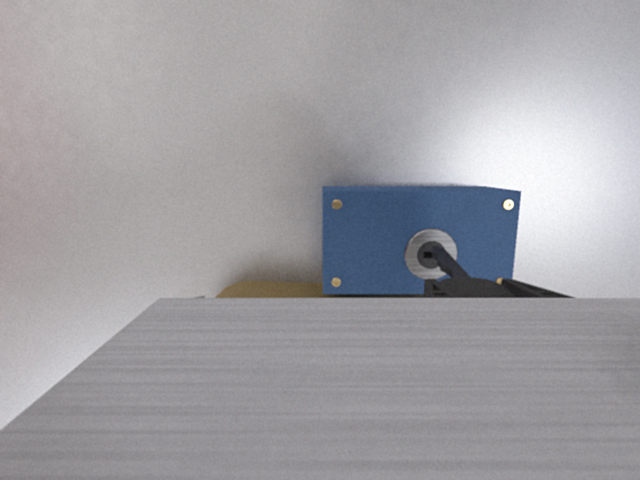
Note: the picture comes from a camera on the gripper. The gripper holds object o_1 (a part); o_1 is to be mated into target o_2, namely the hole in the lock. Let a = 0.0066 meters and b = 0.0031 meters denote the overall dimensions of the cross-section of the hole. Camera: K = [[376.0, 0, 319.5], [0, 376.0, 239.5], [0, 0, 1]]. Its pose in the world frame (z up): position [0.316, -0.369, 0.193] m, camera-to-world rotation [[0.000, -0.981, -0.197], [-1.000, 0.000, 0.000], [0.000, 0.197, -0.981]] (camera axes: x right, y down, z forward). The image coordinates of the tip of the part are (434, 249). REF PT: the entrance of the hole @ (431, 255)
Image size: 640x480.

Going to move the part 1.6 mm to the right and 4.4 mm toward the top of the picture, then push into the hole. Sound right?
Not yet. That move goes the wrong way. Swing the part's rear end 8° toward the top of the picture, pivoting on its tip. Shift the part 1.6 mm to the right and 4.4 mm toward the bottom of the picture. Then slide it straight in.

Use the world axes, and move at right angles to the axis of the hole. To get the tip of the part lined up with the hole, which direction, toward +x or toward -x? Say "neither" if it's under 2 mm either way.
-x

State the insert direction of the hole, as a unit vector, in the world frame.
[0.00, 0.00, -1.00]

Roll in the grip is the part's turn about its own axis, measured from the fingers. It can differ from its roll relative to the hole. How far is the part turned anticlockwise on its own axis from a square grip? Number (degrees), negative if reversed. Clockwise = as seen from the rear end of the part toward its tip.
0

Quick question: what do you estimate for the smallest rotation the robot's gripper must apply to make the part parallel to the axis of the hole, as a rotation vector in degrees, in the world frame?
[-1, 8, 0]
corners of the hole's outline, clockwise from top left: (423, 251), (439, 251), (439, 258), (423, 258)
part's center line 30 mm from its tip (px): (462, 283)
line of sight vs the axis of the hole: 21°
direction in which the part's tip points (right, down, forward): [-0.01, -0.33, 0.94]
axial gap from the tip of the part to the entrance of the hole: 8.2 mm
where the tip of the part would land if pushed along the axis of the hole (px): (428, 244)
